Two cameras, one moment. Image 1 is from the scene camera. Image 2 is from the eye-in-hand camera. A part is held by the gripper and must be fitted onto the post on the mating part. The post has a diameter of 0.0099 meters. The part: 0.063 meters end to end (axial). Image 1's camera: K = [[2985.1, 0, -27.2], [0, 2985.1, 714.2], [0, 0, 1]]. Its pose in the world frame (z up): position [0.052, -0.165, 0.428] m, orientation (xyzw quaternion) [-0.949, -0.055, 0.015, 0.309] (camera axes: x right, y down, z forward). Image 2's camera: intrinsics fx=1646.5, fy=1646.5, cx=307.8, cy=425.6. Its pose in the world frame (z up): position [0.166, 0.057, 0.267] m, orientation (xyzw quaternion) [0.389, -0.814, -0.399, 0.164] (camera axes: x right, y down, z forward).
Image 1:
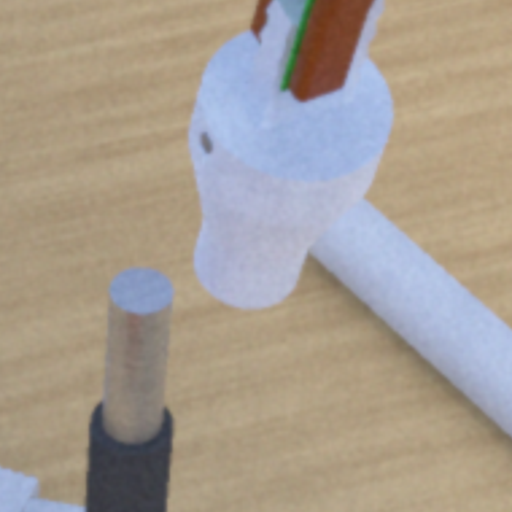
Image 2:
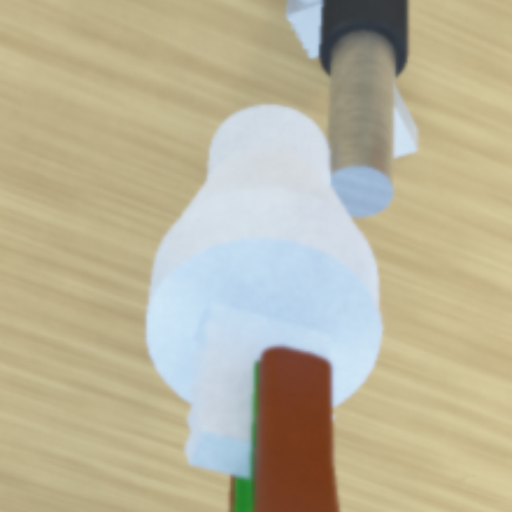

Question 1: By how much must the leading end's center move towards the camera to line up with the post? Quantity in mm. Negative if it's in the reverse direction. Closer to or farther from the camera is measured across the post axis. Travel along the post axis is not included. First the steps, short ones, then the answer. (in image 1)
Image 1: leading end at (245, 265), post at (141, 290)
Image 2: leading end at (269, 156), post at (358, 192)
Let g be the gap along the axis, d the offset away from image 1's camera, and s the offset to the right in image 1
s ≈ 15.6 mm
In image 1 it looks 4.8 mm out along the axis: 0.7 g + 0.72 d - 0.02 s = 4.8
In image 2 it looks -12.3 mm across the axis (right is positive): -0.76 d - 0.65 s = -12.3
Solving: g = 4.4 mm, d = 2.8 mm
So: 2.8
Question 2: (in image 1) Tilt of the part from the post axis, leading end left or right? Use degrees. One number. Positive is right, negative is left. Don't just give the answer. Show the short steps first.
Leading end at (245, 265)
30 mm back along its center line: (283, 145)
If it were straight, that would be at (262, 119)
The difference has a component of 23.2 px right
At about 6.91 px/mm, that's 23.2 / 6.91 = 3.4 mm
Its rear end leans asin(3.4 / 30) = 7° that way, so its leading end points left
So: -7
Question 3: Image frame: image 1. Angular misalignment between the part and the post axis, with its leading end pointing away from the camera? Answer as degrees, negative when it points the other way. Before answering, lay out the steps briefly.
If it were straight, the part would be seen about 45° from end-on
It's seen about 37° from end-on
Its rear end leans 45 - 37 = 8° closer to the camera, so its leading end points farther from the camera
So: 8
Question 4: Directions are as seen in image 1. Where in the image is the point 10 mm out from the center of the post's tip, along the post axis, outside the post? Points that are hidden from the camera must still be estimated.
(144, 244)
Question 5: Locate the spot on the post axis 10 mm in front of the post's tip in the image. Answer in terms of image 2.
(356, 241)
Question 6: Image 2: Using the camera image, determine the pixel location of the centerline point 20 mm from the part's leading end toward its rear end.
(266, 239)
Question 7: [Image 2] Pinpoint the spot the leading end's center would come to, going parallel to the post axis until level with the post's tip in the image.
(271, 135)
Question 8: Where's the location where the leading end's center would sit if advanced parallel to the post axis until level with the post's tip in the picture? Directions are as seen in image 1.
(243, 285)
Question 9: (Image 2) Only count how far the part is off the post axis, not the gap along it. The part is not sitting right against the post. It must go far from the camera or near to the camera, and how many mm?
Far from the camera, by 9.6 mm.
